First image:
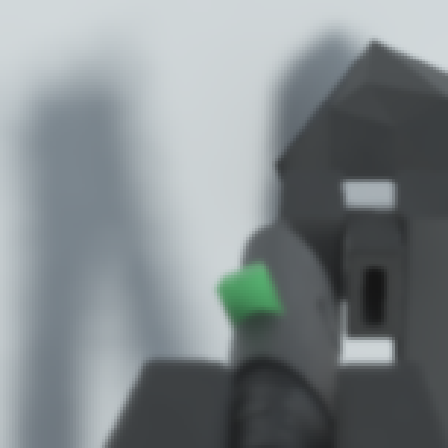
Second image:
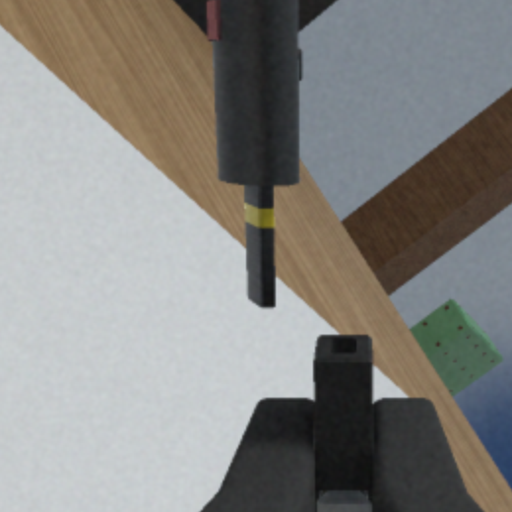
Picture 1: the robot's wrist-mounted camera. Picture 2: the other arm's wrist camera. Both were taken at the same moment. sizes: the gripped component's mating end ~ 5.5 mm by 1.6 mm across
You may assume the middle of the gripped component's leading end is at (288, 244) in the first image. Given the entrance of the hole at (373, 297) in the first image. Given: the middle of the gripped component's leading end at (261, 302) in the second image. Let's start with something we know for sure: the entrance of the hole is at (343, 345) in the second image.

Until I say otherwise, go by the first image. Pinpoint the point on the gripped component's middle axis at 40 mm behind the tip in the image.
(283, 430)
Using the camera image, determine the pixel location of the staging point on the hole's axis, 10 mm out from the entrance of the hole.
(377, 336)
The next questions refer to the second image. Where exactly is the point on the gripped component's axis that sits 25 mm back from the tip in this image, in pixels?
(254, 40)
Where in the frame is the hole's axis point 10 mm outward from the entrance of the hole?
(343, 241)
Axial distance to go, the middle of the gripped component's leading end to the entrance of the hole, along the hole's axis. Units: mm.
2.8 mm
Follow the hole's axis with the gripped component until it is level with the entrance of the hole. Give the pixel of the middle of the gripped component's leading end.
(262, 330)
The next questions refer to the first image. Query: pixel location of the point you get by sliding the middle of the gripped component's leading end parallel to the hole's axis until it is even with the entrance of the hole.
(289, 234)
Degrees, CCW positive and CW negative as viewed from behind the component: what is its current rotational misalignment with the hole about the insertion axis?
21°
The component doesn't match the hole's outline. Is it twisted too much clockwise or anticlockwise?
anticlockwise
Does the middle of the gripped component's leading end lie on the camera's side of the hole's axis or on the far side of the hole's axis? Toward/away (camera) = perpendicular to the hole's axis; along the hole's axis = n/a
Camera's side
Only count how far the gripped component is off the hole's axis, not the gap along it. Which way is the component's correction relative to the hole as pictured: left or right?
Right
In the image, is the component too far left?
Yes
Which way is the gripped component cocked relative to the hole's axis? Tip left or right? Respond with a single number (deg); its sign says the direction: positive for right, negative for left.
0
